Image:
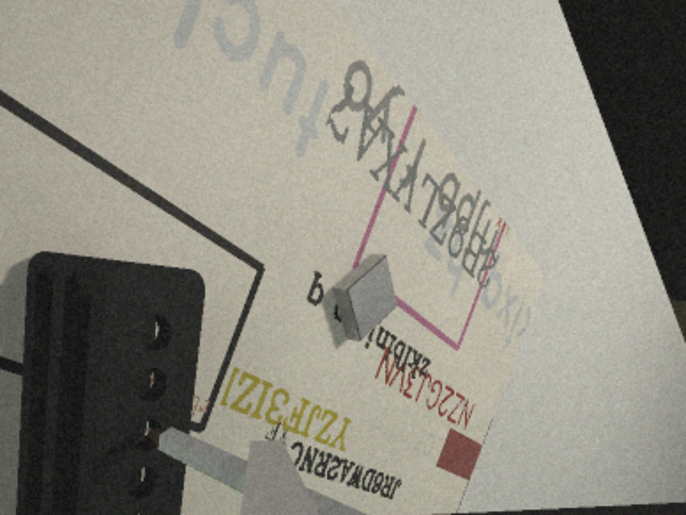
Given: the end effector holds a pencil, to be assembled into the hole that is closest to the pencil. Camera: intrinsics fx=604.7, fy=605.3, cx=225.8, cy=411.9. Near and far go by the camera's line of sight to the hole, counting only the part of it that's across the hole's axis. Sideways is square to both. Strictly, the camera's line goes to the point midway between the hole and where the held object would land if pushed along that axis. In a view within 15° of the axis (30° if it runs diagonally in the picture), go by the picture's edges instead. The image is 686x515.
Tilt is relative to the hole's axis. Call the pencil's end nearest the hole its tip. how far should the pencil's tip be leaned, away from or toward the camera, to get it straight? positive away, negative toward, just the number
-3°
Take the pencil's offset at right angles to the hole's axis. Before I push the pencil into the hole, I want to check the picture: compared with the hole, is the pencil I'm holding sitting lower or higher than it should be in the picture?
higher
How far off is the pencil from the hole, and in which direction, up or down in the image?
1.1 mm up
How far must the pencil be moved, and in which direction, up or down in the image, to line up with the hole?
1.1 mm down
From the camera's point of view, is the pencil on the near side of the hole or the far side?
The near side.
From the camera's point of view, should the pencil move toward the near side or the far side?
Toward the far side.
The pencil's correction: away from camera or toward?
Away from the camera.
